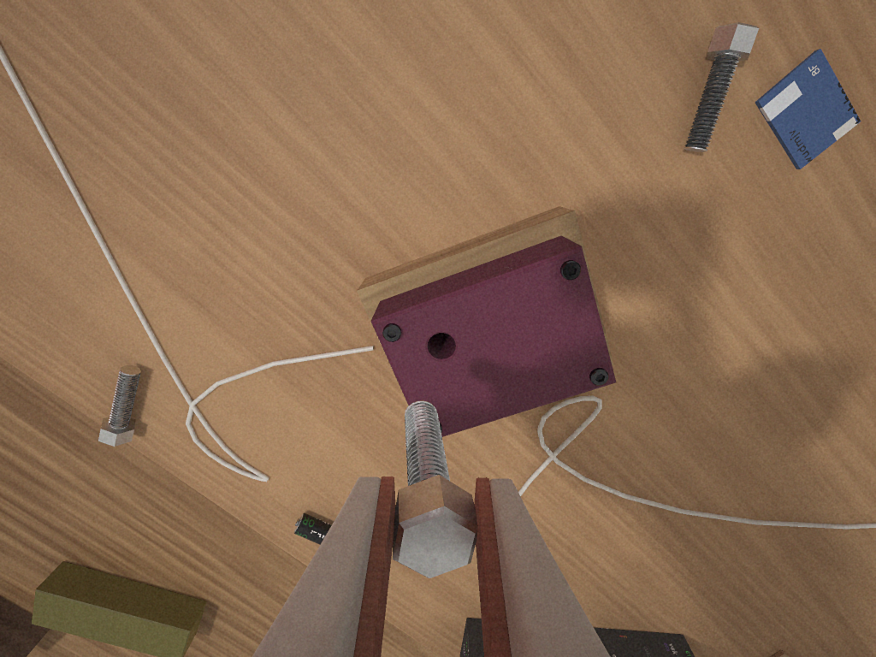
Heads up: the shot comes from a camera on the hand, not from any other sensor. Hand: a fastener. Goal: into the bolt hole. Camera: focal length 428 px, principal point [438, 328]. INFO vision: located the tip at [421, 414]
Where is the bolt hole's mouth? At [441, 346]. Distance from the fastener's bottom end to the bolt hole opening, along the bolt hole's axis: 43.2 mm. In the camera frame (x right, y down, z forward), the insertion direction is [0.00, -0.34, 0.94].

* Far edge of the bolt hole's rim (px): [441, 359]
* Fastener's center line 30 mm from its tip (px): [432, 508]
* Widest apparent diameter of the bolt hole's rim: 29 px
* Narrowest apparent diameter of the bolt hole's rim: 26 px
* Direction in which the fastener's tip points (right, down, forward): [-0.10, -0.34, 0.93]
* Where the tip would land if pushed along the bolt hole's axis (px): [426, 345]

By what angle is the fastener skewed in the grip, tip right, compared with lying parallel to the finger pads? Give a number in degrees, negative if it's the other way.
-6
